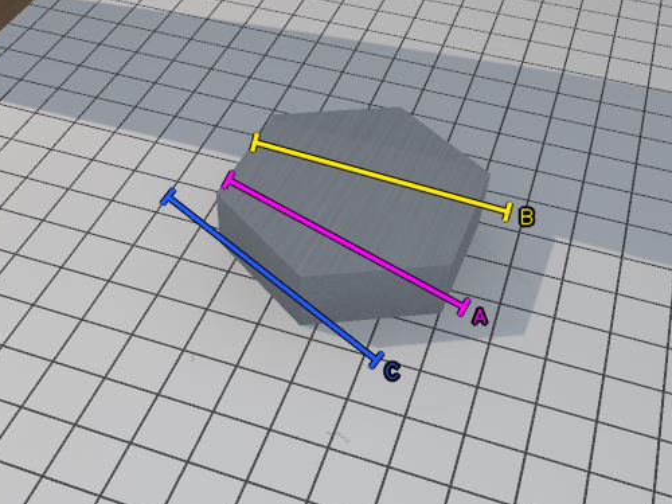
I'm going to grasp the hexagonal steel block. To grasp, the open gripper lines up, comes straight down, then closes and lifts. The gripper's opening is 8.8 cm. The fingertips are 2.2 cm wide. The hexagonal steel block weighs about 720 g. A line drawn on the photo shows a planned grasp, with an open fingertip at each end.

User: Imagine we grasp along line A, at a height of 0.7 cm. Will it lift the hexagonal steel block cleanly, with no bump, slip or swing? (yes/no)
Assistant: yes
